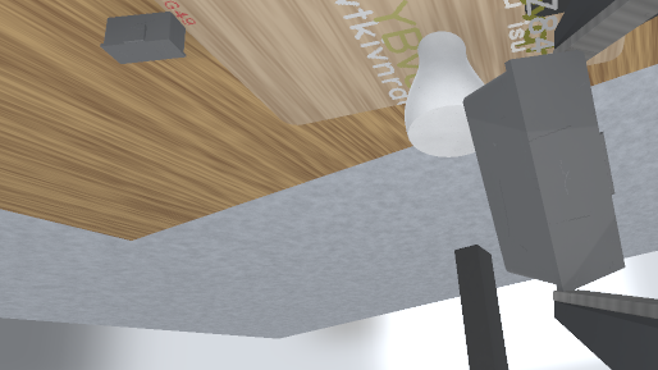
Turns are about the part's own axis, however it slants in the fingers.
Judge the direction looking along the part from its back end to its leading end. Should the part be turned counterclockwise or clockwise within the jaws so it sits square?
clockwise
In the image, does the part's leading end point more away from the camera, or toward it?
away
